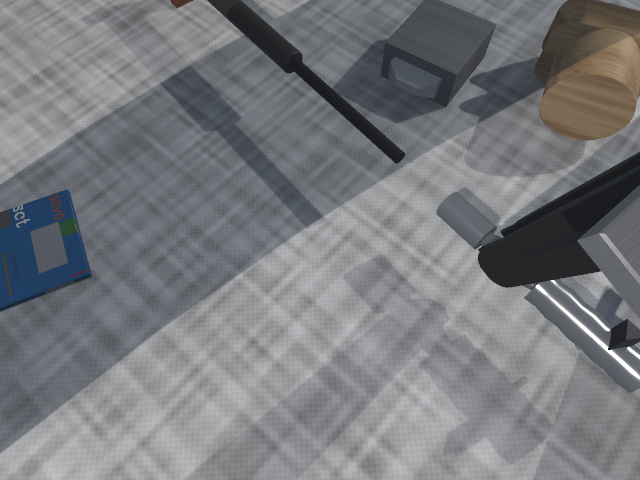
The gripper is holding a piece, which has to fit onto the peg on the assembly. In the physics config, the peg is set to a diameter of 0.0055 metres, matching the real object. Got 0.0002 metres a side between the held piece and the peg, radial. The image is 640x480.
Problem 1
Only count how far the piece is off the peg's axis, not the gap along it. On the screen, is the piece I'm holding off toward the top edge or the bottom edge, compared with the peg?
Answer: bottom
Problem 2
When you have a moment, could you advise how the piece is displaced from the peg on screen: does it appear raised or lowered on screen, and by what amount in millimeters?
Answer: Lowered, 1 mm
